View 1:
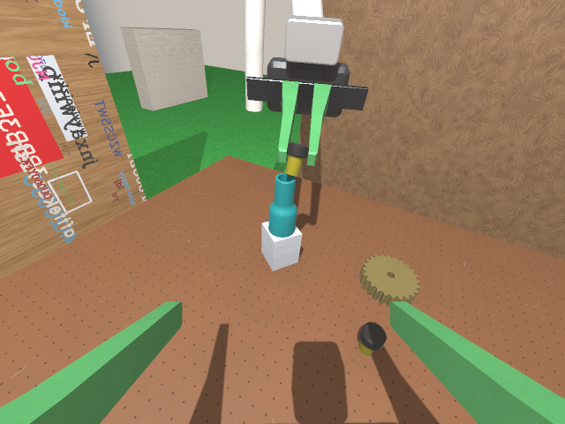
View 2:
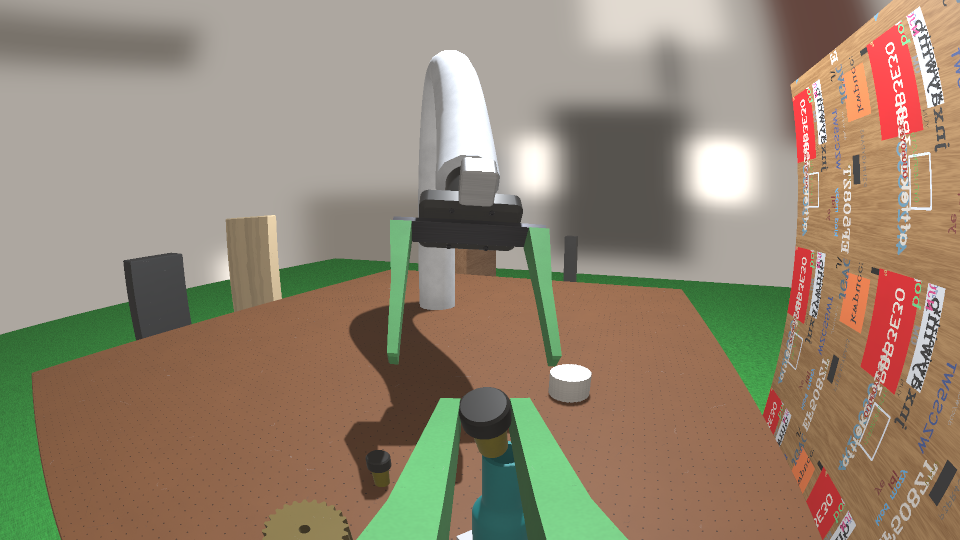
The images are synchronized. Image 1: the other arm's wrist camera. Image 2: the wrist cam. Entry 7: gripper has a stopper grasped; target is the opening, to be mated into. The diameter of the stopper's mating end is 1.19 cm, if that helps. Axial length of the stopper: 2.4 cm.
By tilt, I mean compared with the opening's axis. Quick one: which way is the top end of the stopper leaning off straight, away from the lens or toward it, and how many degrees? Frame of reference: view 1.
Away from the lens, 18°
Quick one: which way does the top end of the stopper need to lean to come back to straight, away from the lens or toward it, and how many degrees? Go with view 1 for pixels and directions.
Toward the lens, 18°
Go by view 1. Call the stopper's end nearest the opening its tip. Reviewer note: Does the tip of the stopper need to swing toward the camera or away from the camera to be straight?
The tip needs to swing 18° away from the camera.
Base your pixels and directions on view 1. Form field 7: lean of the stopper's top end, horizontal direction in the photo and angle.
Right, 10°
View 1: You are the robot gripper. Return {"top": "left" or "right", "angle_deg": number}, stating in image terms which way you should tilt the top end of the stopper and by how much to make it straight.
{"top": "left", "angle_deg": 10}
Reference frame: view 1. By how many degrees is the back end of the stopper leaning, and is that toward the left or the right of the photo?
10°, toward the right.
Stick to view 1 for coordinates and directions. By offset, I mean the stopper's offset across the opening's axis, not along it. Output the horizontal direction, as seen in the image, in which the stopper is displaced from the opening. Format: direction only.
right
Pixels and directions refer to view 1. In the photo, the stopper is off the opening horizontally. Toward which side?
The right side
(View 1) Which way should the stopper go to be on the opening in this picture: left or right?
left
